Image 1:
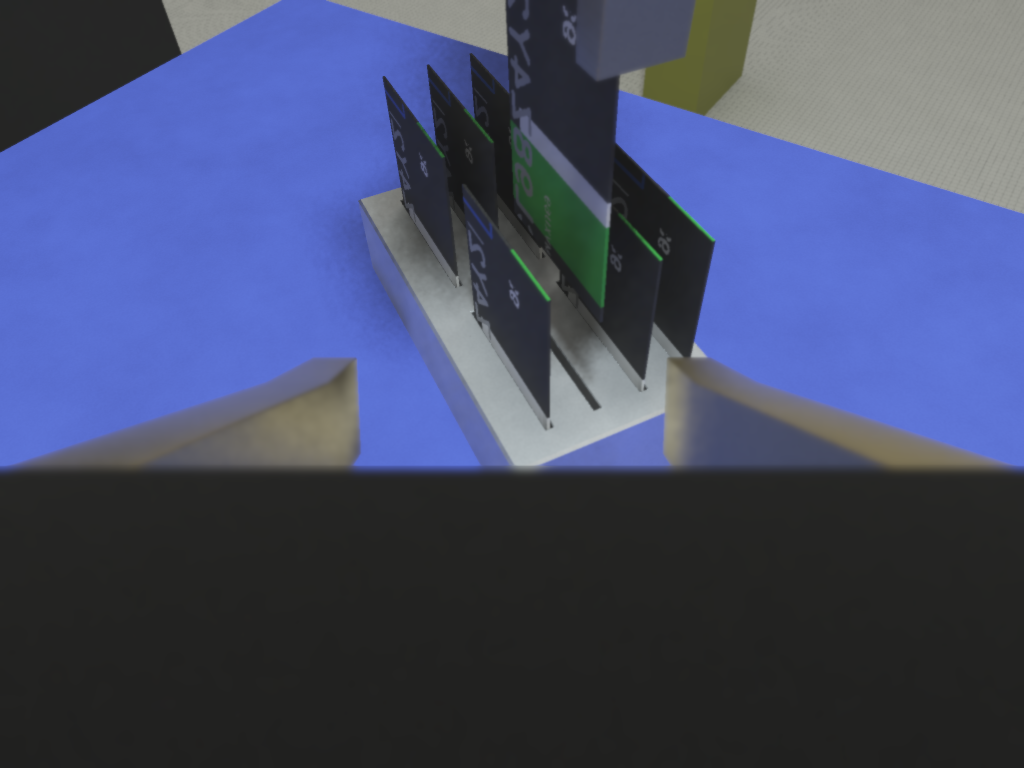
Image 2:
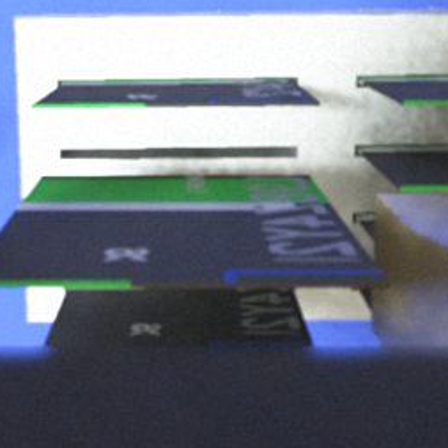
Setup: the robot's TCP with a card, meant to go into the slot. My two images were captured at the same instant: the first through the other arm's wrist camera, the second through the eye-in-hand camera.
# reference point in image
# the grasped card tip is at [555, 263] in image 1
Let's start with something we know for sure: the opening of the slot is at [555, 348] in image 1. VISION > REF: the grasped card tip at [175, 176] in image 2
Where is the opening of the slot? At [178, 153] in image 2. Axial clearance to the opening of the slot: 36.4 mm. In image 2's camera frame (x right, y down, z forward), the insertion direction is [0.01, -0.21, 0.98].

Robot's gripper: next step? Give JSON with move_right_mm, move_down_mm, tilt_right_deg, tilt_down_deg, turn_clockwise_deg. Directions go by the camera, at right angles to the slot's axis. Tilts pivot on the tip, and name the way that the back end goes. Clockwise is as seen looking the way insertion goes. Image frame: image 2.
{"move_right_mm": 0.3, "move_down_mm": 0.4, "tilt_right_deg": -1, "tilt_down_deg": 0, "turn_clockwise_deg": -1}

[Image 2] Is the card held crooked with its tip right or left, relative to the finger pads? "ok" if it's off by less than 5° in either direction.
ok
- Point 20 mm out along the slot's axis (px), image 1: [555, 303]
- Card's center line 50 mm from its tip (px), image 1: [556, 101]
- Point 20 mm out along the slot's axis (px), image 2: [177, 165]
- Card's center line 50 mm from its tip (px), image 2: [175, 226]
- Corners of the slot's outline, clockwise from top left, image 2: [59, 149], [296, 146], [296, 157], [60, 159]
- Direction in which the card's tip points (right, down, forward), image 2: [0.00, -0.21, 0.98]
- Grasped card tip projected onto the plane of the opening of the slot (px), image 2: [177, 151]
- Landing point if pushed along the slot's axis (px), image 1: [554, 349]
